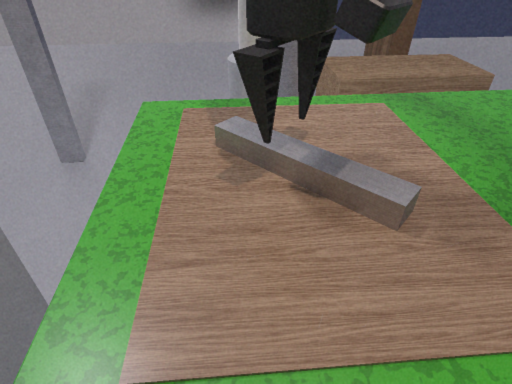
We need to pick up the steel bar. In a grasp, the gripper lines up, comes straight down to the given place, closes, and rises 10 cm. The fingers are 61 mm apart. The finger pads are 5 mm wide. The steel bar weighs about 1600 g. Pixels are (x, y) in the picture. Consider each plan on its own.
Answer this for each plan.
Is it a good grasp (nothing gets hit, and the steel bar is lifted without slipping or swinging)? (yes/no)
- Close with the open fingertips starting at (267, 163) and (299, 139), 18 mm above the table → no
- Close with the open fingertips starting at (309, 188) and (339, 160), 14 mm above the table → no
